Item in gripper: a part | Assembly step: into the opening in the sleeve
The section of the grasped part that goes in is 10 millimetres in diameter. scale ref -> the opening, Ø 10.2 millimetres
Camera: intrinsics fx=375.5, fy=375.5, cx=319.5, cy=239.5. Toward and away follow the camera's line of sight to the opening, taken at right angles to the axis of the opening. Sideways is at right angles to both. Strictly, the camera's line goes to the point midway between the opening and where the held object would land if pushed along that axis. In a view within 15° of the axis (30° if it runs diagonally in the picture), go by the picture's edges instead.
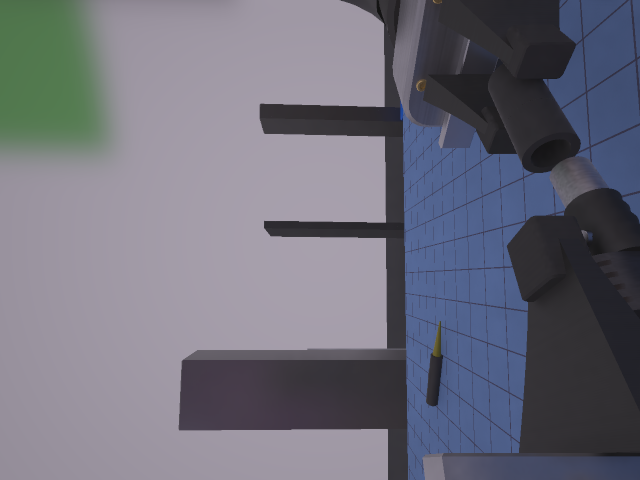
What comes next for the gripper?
Tilt the part's tail end 6 degrees to the far side, pivoting on its tip. Shift the part 2.0 mm left and 1.9 mm to the near side. Then slide it straight in.
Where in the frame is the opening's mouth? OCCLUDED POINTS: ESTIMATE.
[550, 153]
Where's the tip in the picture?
[569, 170]
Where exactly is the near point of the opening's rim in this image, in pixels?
[544, 143]
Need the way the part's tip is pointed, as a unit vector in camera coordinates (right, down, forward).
[0.05, -0.75, 0.66]
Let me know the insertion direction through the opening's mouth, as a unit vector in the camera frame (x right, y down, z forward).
[0.00, -0.81, 0.59]
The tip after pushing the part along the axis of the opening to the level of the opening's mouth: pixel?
[560, 153]
